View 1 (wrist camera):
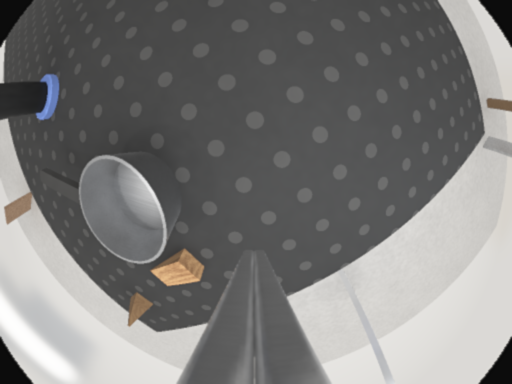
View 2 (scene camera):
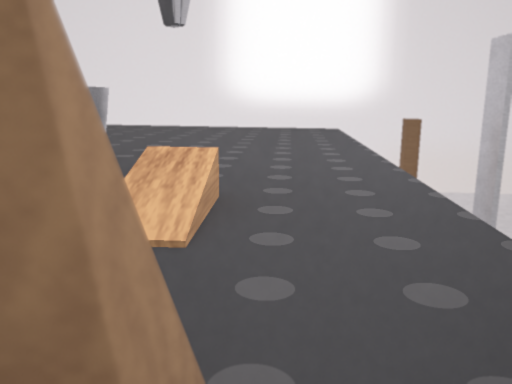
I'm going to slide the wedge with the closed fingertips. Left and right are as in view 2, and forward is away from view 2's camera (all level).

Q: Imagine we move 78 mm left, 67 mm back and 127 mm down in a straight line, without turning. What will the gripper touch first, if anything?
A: The pan
